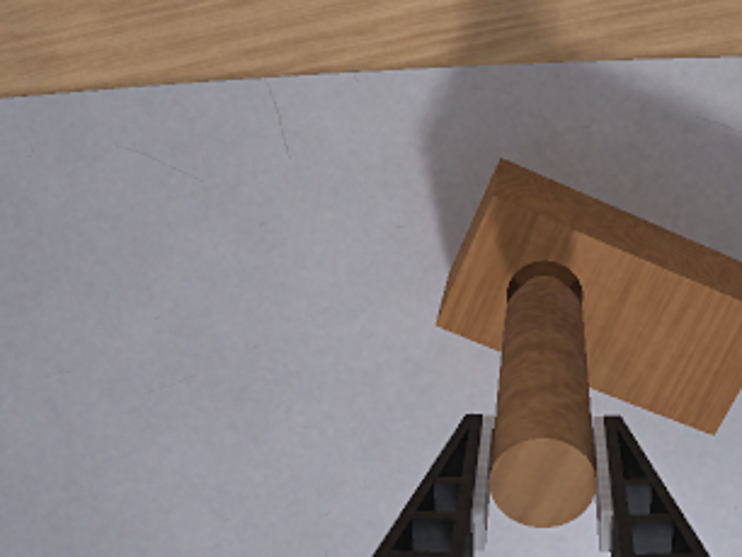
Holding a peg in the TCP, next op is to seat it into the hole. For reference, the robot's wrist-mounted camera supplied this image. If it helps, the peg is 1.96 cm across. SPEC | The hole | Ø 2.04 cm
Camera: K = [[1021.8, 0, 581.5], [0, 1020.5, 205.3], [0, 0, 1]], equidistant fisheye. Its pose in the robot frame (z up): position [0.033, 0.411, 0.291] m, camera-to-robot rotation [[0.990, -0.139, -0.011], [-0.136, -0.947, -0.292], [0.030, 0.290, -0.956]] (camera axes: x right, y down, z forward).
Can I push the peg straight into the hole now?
Yes. It's lined up and straight, so push it straight in.
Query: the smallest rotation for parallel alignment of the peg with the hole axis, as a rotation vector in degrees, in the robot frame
[0, 0, 0]
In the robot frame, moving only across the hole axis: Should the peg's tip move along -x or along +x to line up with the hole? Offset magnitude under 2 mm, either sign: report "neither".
neither
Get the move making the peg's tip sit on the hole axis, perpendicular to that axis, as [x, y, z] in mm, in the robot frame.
[0.0, -0.3, 0.0]
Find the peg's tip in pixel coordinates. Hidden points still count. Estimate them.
(544, 298)
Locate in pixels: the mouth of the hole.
(544, 296)
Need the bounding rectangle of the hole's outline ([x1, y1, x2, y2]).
[506, 260, 583, 331]
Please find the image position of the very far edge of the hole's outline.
(544, 331)
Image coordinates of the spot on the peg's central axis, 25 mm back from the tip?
(544, 338)
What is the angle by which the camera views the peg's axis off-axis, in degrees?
22°
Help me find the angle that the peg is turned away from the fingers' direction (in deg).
0°
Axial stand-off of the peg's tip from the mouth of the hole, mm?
2.4 mm
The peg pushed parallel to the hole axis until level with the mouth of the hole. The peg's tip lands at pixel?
(544, 295)
